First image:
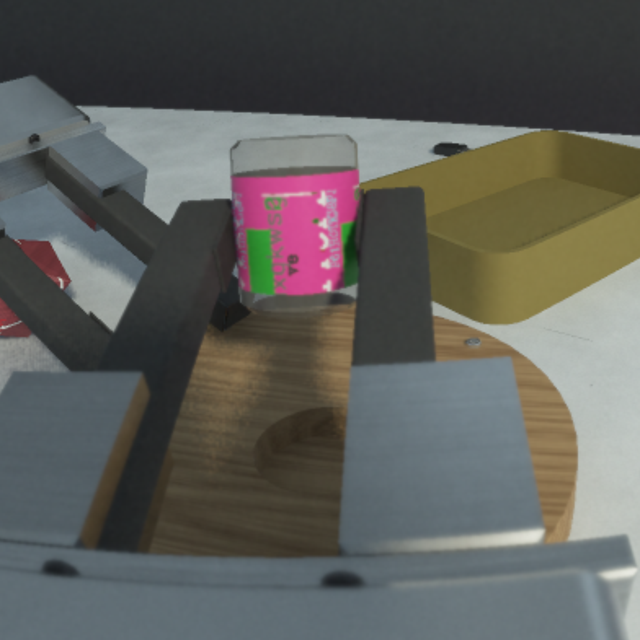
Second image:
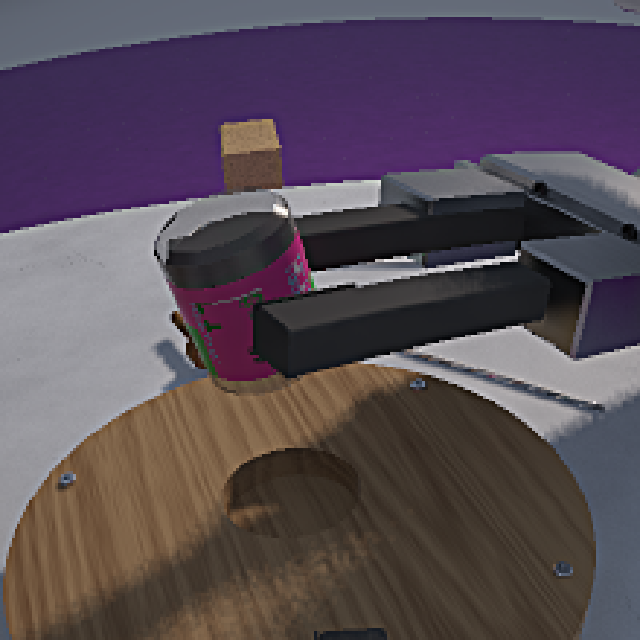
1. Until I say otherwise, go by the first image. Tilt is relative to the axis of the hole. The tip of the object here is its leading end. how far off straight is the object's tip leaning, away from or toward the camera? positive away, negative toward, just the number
-13°
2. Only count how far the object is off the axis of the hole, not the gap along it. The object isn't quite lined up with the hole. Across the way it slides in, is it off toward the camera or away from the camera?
away
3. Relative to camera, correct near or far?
Near
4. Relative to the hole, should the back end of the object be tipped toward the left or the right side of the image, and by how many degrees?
Toward the left side, 3 degrees
